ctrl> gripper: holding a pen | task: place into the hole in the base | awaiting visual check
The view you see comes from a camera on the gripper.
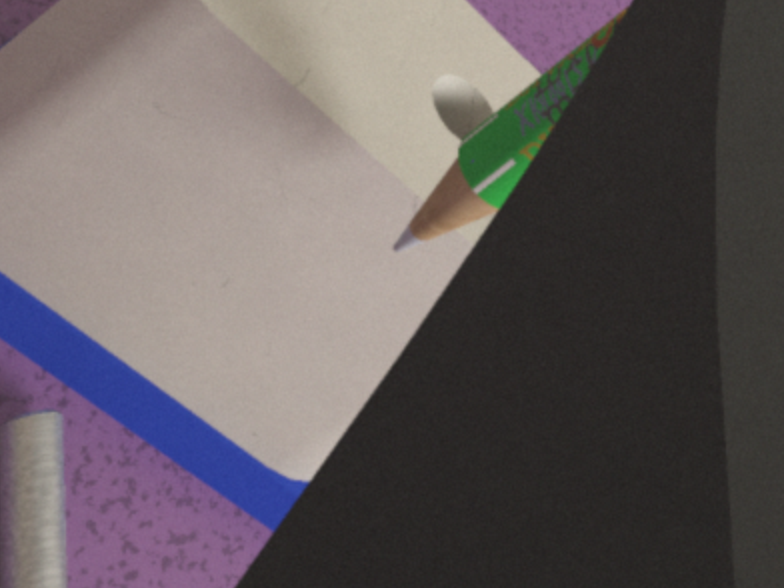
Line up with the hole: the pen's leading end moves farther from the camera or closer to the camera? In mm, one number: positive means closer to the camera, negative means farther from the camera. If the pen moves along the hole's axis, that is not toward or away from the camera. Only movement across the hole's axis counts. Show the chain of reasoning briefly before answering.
Leading end at (396, 248), hole at (465, 110)
Gap along the axis ≈ 0.2 mm
Pushed straight in, it lands at (395, 249)
Its miss has a component of 137.9 px closer to the camera
Scale that way ≈ 5.09 px/mm
Offset = 137.9 / 5.09 = 27.1 mm
=> -27.1
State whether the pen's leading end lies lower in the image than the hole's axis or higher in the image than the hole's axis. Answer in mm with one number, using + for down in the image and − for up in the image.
9.0
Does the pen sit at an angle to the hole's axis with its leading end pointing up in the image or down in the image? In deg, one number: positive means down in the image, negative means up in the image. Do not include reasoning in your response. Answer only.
3
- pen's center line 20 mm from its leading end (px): (520, 151)
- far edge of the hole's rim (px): (485, 98)
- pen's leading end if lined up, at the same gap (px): (466, 110)
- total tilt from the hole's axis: 3°
